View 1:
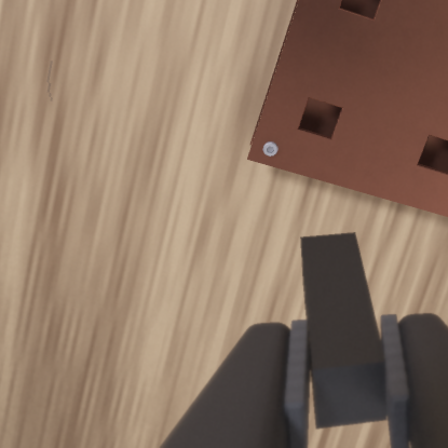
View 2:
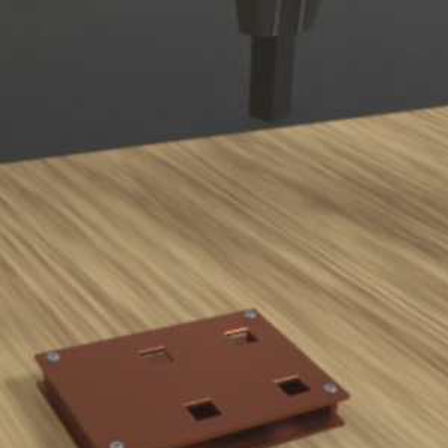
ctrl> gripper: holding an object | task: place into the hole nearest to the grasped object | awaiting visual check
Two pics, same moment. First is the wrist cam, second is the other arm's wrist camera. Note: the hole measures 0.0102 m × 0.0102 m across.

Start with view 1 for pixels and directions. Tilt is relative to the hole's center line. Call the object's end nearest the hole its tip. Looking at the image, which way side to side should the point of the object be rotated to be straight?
Right
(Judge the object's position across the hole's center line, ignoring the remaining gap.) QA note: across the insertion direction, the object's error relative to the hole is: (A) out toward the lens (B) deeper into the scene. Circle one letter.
A
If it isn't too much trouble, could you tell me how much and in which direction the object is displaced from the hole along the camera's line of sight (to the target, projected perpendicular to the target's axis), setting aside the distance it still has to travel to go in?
2.2 mm toward the camera
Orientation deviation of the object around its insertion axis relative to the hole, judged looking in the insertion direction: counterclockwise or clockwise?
counterclockwise
